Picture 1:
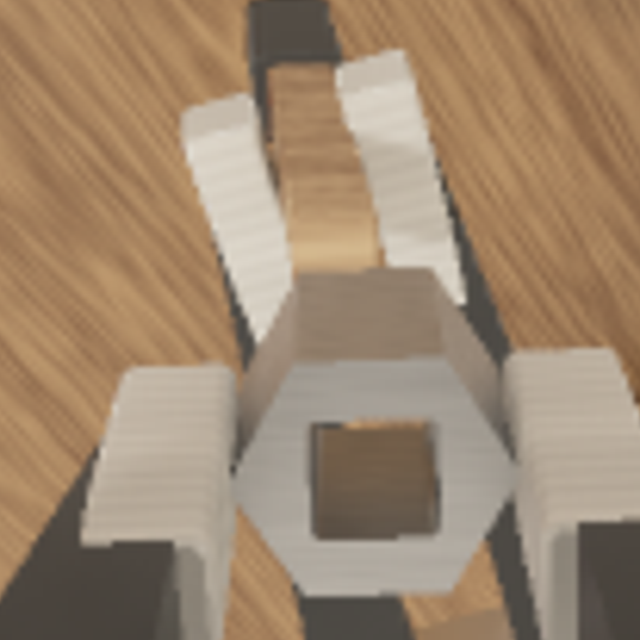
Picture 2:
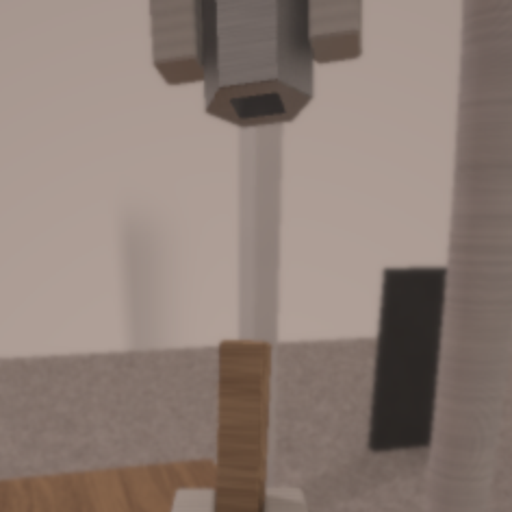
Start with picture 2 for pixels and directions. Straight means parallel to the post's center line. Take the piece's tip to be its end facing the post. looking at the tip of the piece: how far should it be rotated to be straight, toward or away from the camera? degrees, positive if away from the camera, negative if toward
+2.7°
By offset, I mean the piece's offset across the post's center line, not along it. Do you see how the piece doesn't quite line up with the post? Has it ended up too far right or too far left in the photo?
It's ended up too far right.
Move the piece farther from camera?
No
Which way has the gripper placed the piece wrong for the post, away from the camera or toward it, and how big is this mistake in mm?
Away from the camera, 5 mm.
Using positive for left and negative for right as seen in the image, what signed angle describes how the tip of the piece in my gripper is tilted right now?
-3.6°
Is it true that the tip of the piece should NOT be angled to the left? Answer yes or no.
no
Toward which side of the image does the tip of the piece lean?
Right
